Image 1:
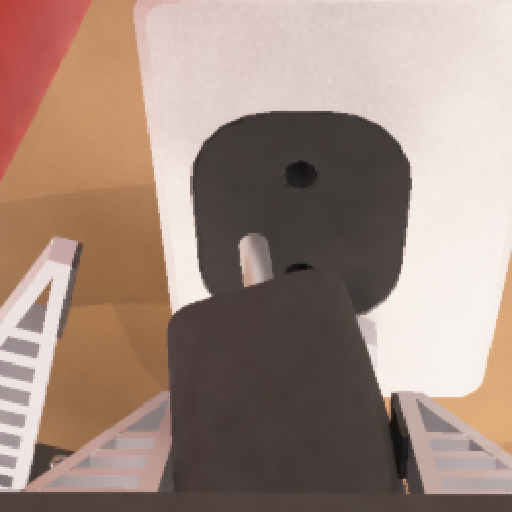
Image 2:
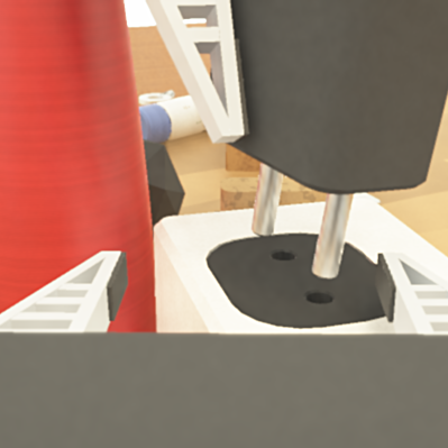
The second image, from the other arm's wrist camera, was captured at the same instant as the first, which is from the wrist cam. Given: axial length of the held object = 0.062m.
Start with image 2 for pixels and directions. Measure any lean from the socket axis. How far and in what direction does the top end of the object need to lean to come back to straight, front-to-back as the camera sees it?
2° toward the camera
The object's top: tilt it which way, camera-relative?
Toward the camera.
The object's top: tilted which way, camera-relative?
Away from the camera.
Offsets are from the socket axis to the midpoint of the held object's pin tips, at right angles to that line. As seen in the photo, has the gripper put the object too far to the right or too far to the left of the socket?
It has put it too far to the left.
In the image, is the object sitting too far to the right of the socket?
No
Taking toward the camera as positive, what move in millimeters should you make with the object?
-6.8 mm
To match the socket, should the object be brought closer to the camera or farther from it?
Farther
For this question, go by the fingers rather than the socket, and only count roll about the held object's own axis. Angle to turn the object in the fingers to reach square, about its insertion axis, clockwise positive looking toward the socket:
+16°
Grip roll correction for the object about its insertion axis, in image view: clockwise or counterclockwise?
clockwise
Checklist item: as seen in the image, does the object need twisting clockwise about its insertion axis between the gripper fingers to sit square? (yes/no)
Yes
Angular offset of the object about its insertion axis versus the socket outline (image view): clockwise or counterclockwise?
counterclockwise
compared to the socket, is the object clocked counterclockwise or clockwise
counterclockwise
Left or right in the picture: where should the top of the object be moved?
Left
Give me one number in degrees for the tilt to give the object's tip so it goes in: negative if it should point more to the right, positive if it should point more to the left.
-7°
